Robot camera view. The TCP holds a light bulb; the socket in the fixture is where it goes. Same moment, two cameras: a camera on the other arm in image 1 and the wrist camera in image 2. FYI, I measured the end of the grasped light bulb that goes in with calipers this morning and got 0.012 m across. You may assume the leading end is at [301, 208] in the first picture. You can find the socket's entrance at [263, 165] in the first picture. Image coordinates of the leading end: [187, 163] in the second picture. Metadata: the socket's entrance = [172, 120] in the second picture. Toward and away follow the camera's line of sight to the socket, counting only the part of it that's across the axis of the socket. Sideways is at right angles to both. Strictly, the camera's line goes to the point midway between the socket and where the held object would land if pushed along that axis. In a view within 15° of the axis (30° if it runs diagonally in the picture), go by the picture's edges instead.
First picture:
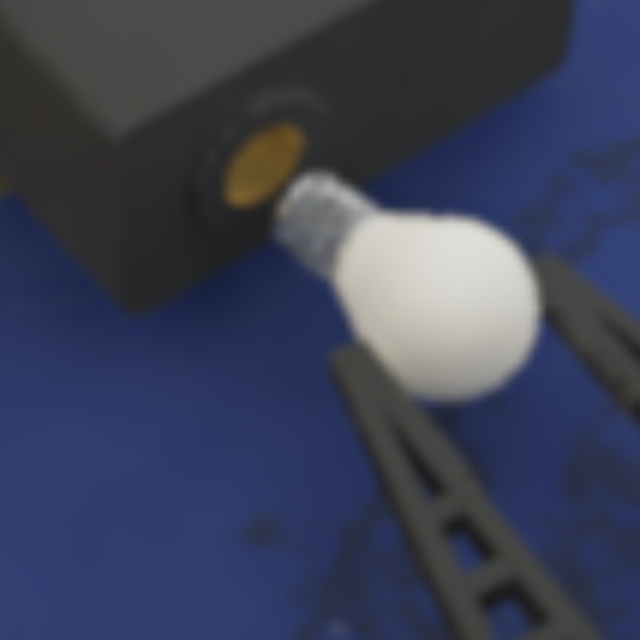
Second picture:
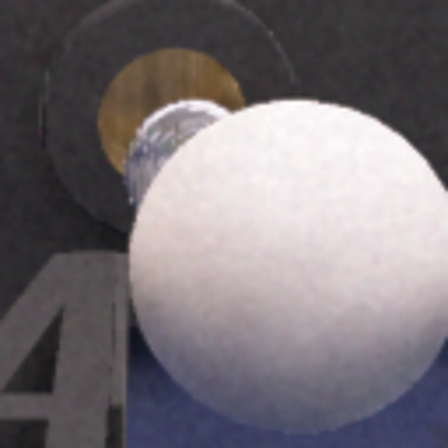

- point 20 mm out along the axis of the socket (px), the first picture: [353, 250]
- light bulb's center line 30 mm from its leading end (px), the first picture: [464, 323]
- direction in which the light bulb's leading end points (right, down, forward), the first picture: [-0.78, -0.47, 0.41]
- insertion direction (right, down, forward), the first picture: [-0.68, -0.53, 0.50]
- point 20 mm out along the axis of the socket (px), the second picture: [209, 187]
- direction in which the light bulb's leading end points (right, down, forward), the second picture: [-0.27, -0.36, 0.89]
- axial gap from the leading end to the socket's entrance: 8.6 mm
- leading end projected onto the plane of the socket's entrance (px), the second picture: [172, 135]
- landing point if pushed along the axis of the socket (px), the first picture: [263, 172]

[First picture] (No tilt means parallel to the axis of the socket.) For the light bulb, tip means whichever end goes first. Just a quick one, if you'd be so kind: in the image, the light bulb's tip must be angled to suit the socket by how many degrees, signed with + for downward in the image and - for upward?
-7°

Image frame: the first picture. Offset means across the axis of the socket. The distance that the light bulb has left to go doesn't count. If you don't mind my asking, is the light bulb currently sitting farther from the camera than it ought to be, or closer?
farther

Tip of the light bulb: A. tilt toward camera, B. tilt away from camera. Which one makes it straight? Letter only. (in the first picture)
B

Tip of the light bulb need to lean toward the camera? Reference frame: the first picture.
No

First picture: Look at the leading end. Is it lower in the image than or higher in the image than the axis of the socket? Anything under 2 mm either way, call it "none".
none

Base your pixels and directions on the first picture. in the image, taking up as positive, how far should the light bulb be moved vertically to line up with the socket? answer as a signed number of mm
+0.7 mm

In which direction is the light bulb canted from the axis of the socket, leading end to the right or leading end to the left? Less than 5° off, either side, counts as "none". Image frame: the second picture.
left

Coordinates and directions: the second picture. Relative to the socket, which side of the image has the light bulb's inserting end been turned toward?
Left
